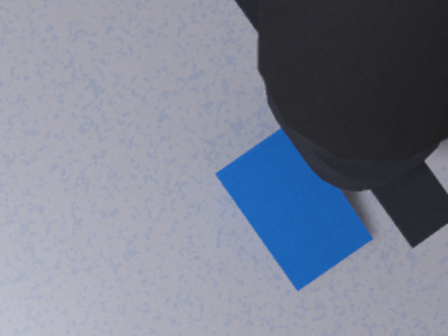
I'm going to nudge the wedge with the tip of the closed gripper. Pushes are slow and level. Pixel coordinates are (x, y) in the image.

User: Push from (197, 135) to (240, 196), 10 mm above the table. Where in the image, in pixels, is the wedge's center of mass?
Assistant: (285, 192)

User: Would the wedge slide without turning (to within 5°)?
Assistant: No.
